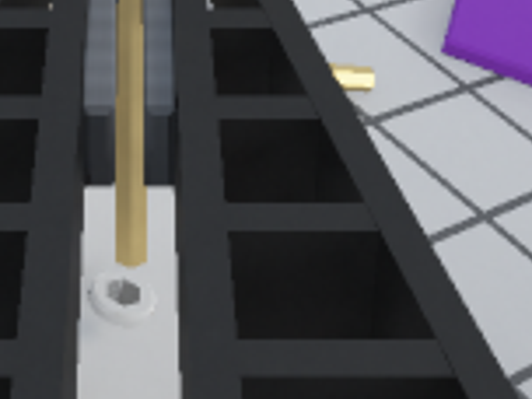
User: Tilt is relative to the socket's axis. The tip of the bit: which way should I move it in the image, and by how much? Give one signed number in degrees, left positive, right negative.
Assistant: 12.7°
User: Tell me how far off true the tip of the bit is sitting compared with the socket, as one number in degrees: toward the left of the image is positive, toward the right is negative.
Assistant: -12.7°
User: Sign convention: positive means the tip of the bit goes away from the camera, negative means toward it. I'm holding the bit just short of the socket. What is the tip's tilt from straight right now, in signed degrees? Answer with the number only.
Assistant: 2.9
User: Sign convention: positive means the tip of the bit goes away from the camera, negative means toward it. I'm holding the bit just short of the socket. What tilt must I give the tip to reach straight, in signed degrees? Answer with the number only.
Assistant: -2.9
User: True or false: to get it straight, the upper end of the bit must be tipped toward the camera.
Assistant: False
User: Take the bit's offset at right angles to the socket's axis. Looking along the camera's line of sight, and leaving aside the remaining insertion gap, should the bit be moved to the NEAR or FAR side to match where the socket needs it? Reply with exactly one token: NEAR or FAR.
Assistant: FAR
